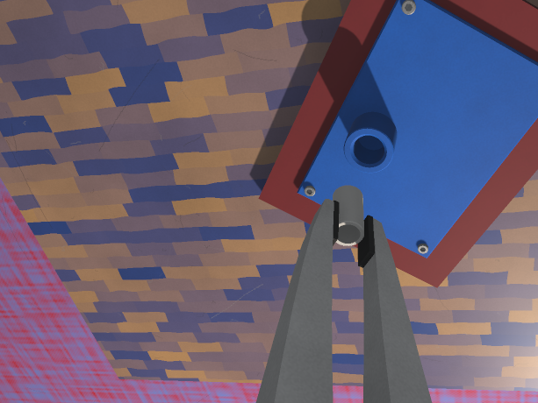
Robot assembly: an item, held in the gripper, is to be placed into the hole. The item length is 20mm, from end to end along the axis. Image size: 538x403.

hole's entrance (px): [368, 151]
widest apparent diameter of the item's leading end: 30 px
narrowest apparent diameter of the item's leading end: 24 px
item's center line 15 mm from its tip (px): [347, 223]
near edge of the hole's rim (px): [372, 137]
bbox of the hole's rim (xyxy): [352, 136, 384, 165]
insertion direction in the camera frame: [0.17, -0.54, 0.83]
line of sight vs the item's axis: 36.7°
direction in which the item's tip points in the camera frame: [0.00, -0.62, 0.79]
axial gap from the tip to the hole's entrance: 40.8 mm
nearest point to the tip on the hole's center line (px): [353, 200]
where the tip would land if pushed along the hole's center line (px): [363, 148]

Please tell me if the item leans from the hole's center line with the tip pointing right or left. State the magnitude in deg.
10.5° left

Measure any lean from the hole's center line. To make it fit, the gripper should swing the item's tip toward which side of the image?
Right

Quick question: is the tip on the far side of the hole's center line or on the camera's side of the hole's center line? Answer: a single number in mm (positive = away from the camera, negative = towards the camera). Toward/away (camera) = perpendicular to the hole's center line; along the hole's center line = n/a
-0.4

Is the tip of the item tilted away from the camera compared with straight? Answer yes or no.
no

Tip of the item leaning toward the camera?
Yes
